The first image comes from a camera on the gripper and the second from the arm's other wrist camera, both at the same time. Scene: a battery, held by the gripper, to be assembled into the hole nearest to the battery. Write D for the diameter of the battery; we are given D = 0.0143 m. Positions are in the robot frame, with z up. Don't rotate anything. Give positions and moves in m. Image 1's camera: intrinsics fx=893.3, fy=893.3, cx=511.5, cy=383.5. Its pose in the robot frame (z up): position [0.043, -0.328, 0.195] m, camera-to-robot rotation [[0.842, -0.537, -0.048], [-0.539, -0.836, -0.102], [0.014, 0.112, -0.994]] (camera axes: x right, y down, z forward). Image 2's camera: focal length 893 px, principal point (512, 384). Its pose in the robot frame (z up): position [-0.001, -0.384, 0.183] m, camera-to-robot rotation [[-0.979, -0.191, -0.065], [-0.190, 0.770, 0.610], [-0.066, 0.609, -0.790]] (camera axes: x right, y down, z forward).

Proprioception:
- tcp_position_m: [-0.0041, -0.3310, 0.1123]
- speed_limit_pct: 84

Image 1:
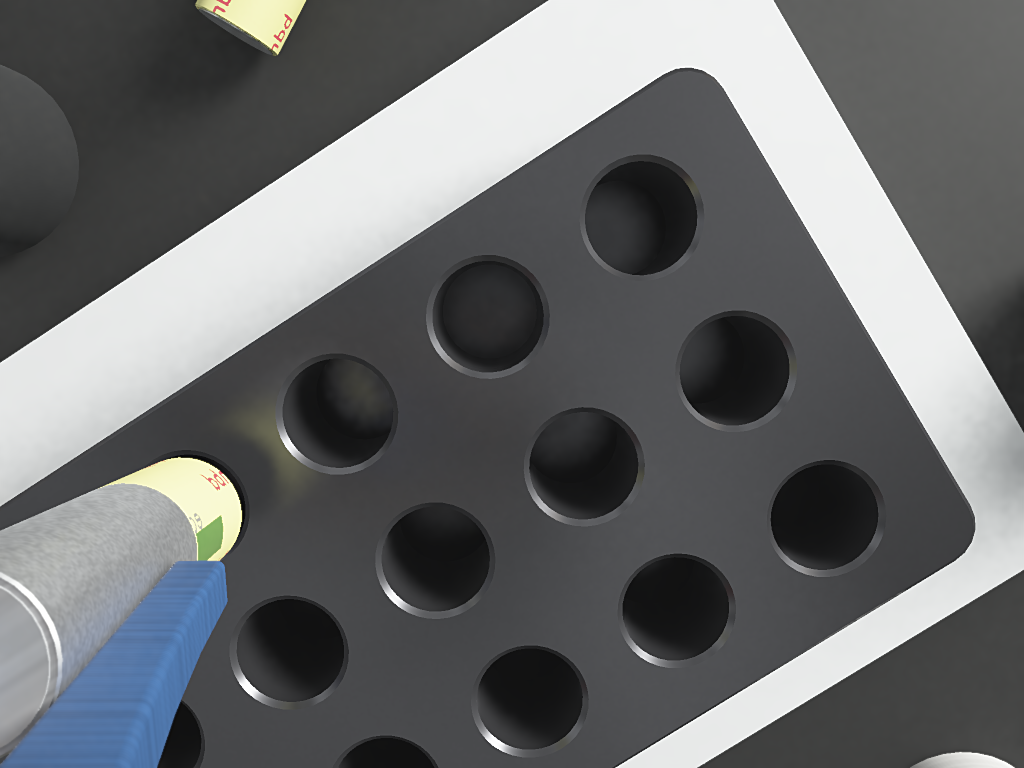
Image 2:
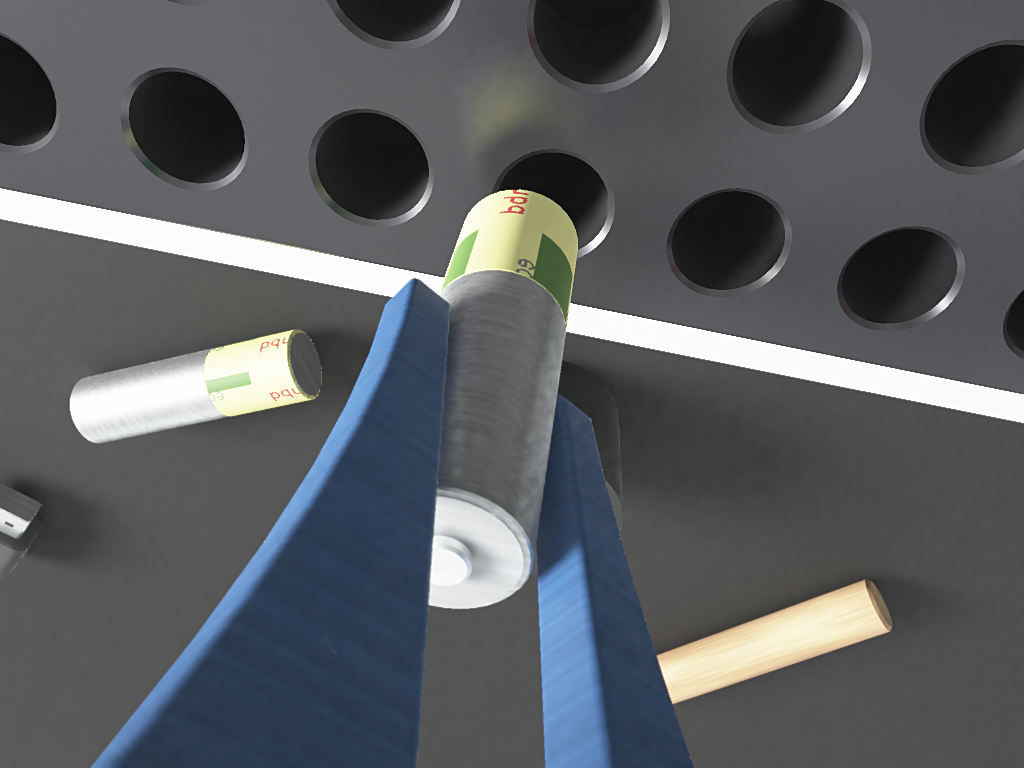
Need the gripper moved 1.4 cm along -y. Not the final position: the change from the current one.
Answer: [0.0000, -0.0140, 0.0000]
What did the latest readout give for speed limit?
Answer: 84%
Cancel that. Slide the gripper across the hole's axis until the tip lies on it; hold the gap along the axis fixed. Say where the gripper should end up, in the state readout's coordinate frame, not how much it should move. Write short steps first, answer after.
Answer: Now at [-0.0041, -0.3310, 0.1123]
Move by [-0.0037, -0.0001, 0.0000]
x: -0.0041 - 0.0037 = -0.0078
y: -0.3310 - 0.0001 = -0.3311
z: 0.1123 + 0.0000 = 0.1123
=> [-0.0078, -0.3311, 0.1123]
